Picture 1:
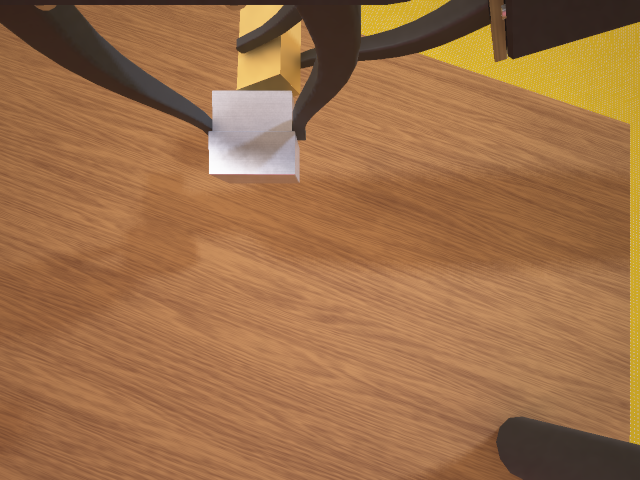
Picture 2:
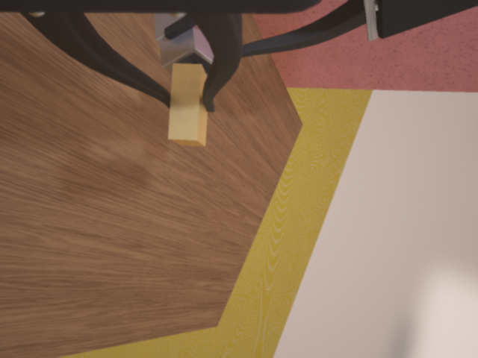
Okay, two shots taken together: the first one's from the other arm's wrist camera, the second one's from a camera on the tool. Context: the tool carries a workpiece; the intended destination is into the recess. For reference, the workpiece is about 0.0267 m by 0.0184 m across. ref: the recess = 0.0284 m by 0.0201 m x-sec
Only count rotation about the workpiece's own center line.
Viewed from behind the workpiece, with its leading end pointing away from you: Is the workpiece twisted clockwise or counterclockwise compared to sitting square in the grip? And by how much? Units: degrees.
Counterclockwise, 4 degrees
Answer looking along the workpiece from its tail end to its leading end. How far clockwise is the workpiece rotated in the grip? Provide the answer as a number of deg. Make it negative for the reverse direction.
-4
